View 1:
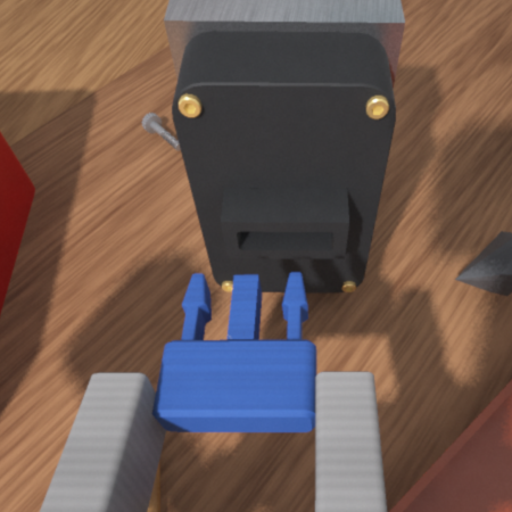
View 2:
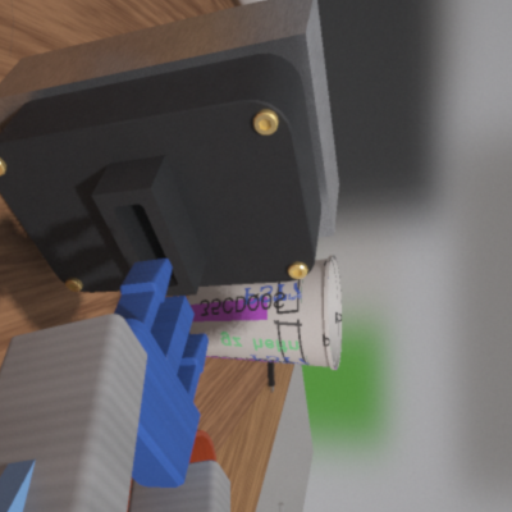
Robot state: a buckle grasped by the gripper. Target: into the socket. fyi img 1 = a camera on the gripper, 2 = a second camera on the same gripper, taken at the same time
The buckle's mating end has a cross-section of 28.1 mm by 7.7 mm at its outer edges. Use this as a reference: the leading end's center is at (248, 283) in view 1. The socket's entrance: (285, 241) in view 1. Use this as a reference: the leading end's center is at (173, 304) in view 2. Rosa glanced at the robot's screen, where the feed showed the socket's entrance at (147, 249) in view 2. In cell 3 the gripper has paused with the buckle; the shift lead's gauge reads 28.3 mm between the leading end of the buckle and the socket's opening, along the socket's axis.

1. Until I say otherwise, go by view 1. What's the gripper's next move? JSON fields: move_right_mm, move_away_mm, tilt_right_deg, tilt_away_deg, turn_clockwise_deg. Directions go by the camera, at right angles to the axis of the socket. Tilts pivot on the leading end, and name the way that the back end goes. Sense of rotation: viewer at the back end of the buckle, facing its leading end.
{"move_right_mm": 9.2, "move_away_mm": 17.1, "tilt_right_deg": 1, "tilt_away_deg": 1, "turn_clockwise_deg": 3}

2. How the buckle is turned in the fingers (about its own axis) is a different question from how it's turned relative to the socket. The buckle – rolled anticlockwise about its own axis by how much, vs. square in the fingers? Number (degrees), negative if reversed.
0.0
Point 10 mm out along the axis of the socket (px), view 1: (285, 268)
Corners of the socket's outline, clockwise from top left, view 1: (236, 231), (334, 232), (332, 250), (239, 250)
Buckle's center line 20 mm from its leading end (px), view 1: (241, 358)
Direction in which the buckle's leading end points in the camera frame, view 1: [0.02, -0.86, 0.51]
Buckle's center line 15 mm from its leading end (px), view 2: (156, 359)
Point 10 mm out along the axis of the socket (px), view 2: (137, 275)
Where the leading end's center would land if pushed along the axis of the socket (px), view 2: (201, 219)
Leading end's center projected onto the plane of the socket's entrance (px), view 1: (254, 196)
